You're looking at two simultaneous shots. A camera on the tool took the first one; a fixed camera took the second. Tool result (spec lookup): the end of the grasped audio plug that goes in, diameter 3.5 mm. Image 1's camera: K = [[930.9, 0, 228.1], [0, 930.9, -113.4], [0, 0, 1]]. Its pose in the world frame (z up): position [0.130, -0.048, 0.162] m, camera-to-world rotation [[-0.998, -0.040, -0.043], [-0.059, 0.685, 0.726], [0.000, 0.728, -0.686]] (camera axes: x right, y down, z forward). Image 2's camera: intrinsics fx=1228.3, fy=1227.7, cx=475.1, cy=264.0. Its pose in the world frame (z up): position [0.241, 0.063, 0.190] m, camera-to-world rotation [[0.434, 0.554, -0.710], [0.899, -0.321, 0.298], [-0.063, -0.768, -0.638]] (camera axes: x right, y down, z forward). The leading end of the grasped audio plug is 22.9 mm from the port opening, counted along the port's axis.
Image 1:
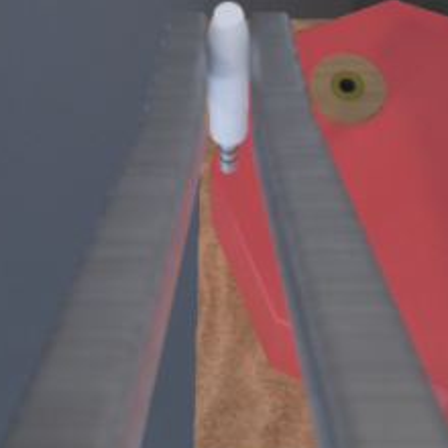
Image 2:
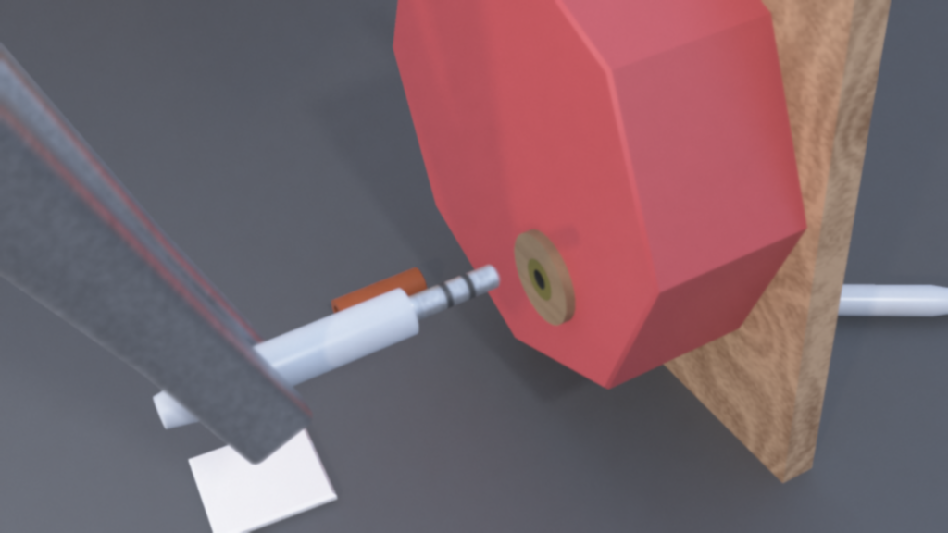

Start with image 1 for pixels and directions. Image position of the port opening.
[347, 85]
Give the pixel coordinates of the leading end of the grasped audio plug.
[228, 165]
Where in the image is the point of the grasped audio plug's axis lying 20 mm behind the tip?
[228, 111]
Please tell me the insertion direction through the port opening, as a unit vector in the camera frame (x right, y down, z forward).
[0.00, 0.69, 0.73]
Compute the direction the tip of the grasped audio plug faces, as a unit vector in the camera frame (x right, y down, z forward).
[0.00, 0.69, 0.73]
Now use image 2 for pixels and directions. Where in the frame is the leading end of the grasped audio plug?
[496, 274]
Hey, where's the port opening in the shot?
[539, 279]
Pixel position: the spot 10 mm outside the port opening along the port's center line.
[490, 299]
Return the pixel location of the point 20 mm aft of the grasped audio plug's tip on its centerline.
[367, 327]
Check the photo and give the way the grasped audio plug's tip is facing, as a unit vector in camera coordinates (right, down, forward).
[0.87, -0.35, 0.34]
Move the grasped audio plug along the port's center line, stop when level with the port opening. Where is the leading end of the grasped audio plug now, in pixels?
[630, 219]
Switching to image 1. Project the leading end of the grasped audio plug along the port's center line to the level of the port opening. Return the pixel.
[228, 216]
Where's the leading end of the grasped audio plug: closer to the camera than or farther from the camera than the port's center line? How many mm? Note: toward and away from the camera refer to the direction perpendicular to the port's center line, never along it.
34.7 mm closer
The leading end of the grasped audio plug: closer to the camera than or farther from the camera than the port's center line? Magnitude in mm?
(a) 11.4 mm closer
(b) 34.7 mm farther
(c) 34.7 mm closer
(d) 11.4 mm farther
c
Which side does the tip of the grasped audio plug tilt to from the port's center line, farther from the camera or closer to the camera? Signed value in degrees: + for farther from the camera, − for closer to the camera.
0
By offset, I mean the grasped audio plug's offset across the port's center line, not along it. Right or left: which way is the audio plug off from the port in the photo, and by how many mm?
Left, 22.9 mm
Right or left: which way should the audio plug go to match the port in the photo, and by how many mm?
Right, 22.9 mm
